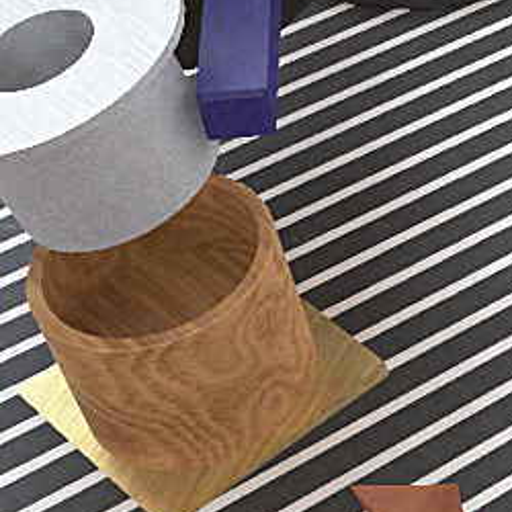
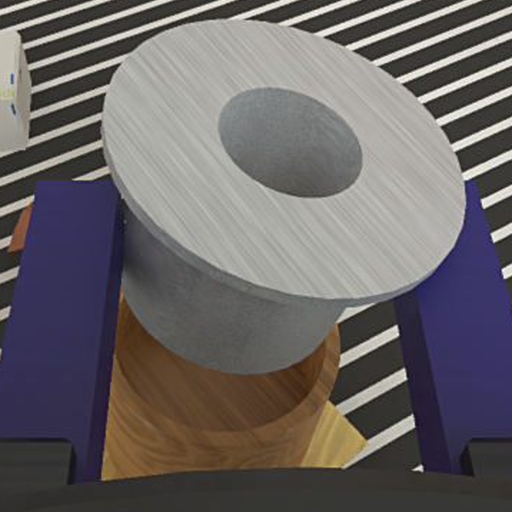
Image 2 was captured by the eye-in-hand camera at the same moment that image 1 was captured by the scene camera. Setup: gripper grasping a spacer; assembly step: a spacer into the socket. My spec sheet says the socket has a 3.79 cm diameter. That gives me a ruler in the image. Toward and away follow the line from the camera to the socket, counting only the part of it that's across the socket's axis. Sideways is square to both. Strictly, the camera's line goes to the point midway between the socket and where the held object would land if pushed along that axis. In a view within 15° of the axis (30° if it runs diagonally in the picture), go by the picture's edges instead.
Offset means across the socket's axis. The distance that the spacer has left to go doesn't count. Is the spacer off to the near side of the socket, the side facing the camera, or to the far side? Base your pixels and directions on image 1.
far
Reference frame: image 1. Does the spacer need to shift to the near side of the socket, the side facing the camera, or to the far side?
near
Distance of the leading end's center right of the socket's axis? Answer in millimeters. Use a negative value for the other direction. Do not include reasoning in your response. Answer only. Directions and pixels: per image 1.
0.5
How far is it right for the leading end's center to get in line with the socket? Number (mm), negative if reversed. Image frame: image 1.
-0.5
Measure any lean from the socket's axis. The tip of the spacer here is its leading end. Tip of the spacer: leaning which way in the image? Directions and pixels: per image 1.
Right
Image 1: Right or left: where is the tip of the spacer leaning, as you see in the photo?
right
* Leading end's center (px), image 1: (120, 173)
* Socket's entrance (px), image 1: (151, 255)
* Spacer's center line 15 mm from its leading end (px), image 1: (79, 113)
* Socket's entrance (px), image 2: (220, 332)
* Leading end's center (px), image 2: (230, 272)
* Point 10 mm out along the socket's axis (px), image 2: (225, 300)
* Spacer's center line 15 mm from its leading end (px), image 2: (258, 212)
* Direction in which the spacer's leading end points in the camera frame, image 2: [-0.25, 0.61, 0.76]
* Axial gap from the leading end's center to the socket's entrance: 20.0 mm
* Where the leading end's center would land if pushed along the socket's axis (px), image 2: (220, 339)
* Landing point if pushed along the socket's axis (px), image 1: (152, 249)
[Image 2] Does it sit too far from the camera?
No.
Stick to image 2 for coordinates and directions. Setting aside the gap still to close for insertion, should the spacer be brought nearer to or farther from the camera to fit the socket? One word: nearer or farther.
farther
